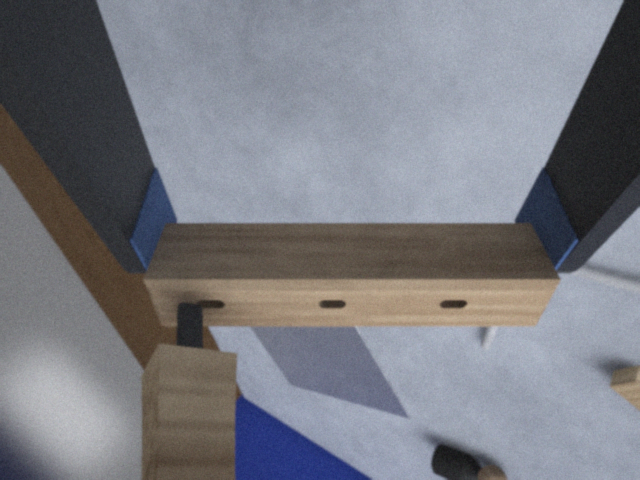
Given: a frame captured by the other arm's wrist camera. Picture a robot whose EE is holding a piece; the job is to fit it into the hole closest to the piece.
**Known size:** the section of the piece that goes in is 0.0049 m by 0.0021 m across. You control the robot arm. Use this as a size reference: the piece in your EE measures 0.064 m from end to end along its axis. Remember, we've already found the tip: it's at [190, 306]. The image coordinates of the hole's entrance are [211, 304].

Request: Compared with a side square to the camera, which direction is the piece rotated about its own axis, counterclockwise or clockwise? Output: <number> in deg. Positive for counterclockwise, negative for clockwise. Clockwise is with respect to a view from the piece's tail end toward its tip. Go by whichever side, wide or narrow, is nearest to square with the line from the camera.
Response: -18.0

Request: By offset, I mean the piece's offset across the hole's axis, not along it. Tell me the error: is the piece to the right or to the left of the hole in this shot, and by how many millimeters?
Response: To the left, 3.9 millimeters

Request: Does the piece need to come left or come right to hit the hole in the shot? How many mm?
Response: Right, 3.9 mm

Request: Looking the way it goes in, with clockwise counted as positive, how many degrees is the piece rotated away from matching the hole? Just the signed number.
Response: +29.6

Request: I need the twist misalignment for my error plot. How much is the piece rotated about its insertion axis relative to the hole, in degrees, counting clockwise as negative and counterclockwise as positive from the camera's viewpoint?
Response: -29.6°

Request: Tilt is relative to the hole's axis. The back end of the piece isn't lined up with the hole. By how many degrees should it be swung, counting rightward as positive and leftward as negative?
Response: -11.3°

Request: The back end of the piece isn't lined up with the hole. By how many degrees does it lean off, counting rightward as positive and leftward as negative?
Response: +11.3°

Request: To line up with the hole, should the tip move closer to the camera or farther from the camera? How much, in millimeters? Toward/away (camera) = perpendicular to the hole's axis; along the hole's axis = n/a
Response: 0.4 mm farther
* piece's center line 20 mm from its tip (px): [189, 402]
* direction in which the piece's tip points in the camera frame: [-0.19, -0.70, 0.69]
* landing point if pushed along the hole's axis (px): [192, 299]
